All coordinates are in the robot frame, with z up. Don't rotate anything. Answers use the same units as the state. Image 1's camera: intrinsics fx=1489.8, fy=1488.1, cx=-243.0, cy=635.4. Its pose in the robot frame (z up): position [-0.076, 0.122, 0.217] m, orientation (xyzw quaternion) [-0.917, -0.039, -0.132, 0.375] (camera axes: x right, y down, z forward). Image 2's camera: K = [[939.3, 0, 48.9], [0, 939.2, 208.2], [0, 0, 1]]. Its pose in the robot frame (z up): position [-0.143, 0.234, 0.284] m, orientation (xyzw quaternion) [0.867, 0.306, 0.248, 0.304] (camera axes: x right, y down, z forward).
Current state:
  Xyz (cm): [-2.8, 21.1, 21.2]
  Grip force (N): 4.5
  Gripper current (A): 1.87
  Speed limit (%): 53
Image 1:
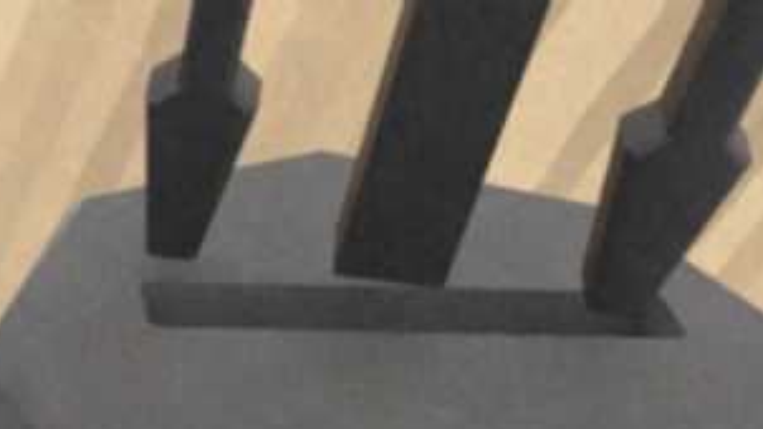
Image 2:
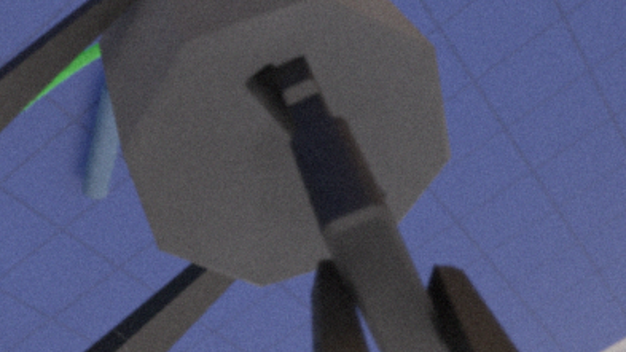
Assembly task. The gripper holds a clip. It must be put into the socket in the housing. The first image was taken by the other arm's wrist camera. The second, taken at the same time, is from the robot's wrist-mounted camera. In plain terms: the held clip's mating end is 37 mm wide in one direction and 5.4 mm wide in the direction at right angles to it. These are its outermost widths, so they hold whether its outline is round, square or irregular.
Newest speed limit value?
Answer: 53%
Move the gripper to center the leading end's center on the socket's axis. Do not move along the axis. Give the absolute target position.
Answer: [-2.6, 20.9, 21.3]
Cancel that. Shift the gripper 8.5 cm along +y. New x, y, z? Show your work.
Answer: Now at [-2.8, 21.1, 21.2]
Move by [0.0, 8.5, 0.0]
x: -2.8 + 0.0 = -2.8
y: 21.1 + 8.5 = 29.6
z: 21.2 + 0.0 = 21.2
Answer: [-2.8, 29.6, 21.2]
